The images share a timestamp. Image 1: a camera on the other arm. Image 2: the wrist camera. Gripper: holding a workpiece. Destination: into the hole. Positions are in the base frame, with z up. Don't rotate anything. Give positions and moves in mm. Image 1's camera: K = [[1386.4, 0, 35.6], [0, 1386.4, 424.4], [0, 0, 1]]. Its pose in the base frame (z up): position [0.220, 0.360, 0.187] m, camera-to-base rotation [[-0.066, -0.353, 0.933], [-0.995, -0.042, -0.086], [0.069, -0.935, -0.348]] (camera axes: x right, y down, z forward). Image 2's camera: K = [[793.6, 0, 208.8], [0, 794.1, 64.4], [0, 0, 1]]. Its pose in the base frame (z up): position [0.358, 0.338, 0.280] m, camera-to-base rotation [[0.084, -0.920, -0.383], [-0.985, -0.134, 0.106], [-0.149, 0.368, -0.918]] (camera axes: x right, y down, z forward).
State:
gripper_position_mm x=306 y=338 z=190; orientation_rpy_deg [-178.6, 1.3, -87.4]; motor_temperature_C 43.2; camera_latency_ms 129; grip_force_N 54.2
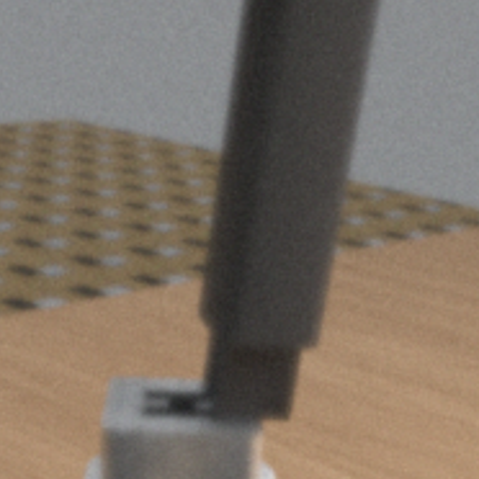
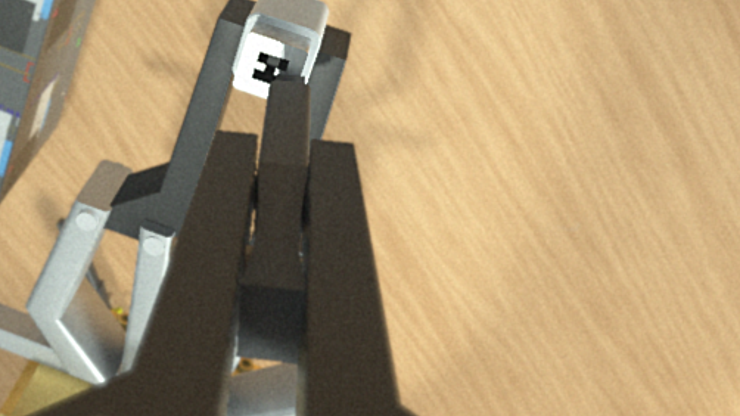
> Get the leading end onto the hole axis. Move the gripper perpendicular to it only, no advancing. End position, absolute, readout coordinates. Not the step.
x=308 y=342 z=190
